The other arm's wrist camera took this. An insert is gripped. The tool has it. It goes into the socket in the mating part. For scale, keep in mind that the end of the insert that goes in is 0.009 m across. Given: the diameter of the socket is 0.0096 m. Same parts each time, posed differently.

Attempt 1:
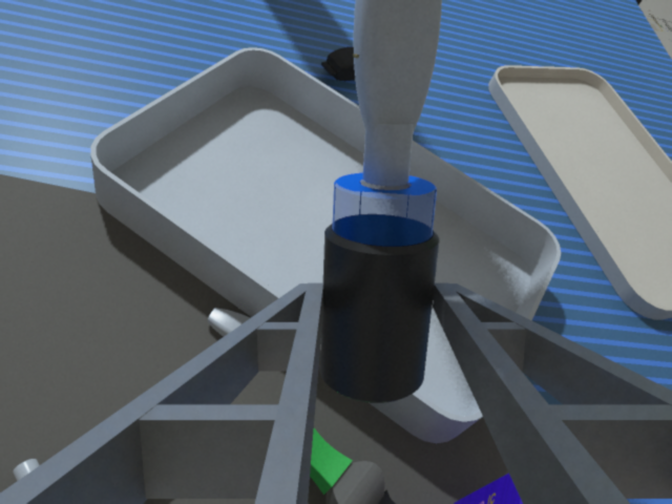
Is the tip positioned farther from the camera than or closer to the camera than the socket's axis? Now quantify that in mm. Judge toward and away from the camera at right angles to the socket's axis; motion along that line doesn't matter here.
0 mm
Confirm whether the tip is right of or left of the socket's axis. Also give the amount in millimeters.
0 mm
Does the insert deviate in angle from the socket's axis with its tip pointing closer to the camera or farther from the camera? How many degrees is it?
0°
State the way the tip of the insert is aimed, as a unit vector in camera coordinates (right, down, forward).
[-0.04, 0.93, 0.35]

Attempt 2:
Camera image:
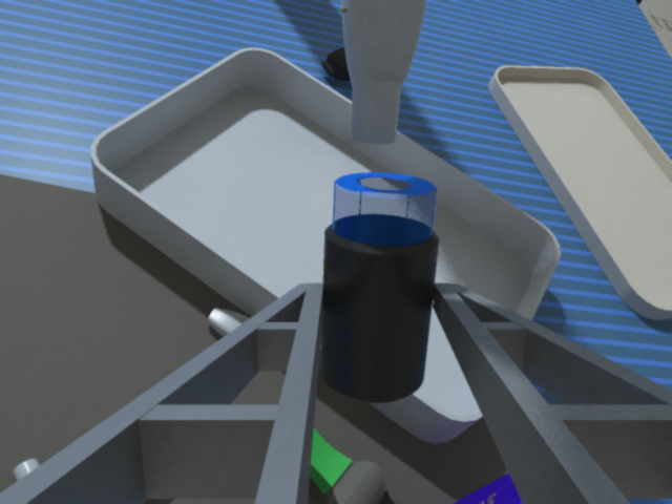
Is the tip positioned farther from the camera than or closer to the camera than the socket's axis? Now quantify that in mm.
2 mm farther
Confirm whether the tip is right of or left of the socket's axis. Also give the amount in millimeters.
3 mm left
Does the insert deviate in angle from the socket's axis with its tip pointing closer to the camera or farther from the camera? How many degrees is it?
0°
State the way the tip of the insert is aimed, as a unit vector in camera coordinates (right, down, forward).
[-0.06, 0.93, 0.35]

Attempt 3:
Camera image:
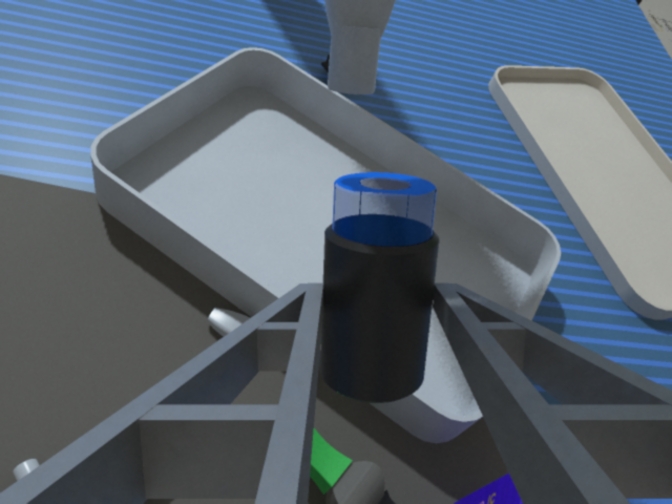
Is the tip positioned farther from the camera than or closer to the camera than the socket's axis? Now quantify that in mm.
2 mm farther
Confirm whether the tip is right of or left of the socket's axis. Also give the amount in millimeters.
8 mm left
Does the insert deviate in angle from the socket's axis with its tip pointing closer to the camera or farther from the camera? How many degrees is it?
2° farther
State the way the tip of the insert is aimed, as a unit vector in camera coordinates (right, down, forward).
[-0.09, 0.91, 0.40]

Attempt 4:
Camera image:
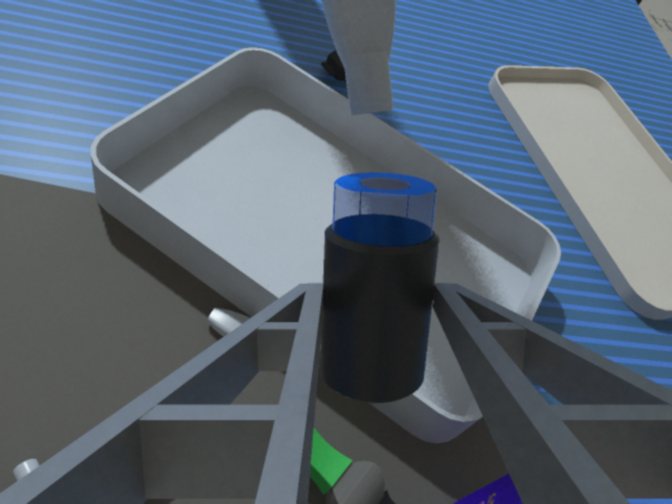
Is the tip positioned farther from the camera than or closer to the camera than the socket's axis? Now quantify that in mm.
12 mm farther
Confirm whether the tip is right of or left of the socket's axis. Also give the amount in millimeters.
4 mm left
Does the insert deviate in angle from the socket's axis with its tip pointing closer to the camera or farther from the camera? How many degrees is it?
6° closer
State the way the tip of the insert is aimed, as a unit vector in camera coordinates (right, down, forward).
[0.13, 0.96, 0.25]

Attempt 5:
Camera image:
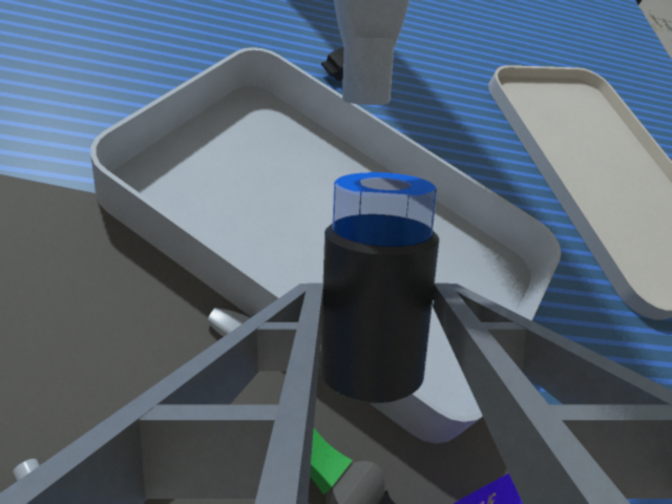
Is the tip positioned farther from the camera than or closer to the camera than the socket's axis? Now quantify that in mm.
1 mm farther
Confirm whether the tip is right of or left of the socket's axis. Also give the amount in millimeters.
5 mm left
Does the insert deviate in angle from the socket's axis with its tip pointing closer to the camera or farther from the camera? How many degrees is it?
2° farther
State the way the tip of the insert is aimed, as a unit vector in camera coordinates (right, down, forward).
[-0.03, 0.92, 0.39]

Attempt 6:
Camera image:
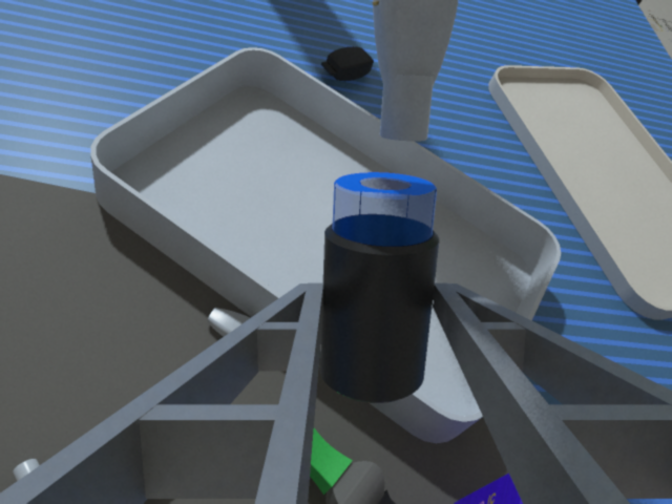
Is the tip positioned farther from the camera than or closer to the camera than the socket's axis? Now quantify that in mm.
0 mm
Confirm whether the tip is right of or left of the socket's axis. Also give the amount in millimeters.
3 mm right
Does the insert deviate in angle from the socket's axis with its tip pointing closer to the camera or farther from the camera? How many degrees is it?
2° closer
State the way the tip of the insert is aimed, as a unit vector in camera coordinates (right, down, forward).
[-0.05, 0.95, 0.32]
